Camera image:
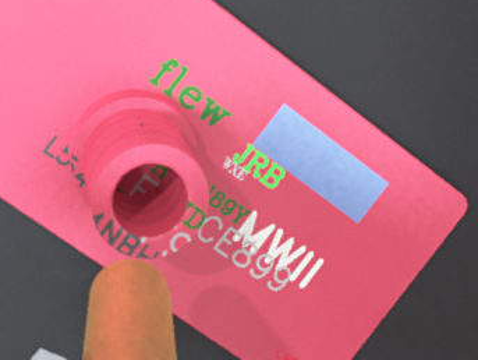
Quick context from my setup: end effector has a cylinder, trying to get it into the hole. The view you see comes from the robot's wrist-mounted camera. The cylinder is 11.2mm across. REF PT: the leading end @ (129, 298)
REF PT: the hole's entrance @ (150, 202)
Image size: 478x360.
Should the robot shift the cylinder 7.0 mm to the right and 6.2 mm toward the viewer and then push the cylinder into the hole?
No. Swing the cylinder's rear end 6.3° to the right and 6.4° away from the viewer, pivoting on its leading end. Then make that move, and slide it straight in.

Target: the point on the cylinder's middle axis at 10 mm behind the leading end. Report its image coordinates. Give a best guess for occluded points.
(129, 335)

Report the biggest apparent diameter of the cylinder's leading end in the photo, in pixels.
81 px

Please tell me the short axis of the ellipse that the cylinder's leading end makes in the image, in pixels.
79 px

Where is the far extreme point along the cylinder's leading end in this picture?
(141, 336)

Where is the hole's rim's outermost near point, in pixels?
(140, 166)

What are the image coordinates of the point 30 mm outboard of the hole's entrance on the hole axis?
(190, 308)

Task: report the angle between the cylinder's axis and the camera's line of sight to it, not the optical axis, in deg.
25.4°

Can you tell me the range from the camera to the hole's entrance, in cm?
13.5 cm

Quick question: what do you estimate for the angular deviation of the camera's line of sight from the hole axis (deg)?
25.5°

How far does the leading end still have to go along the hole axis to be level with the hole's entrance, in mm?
13.1 mm

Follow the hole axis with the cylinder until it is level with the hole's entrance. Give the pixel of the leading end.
(118, 253)
